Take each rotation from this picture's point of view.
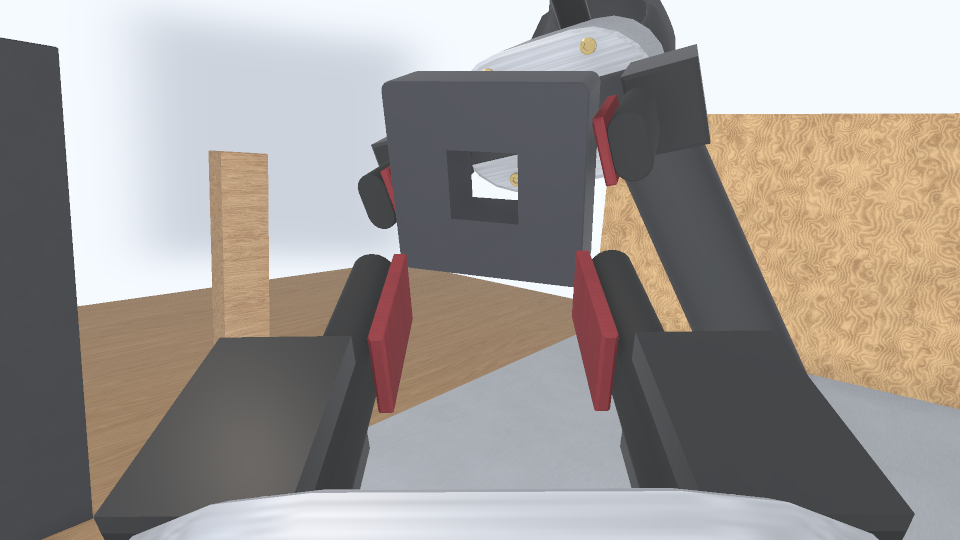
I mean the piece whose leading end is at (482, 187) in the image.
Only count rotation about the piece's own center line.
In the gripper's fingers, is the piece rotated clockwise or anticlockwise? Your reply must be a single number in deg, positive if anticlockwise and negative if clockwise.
-15.3
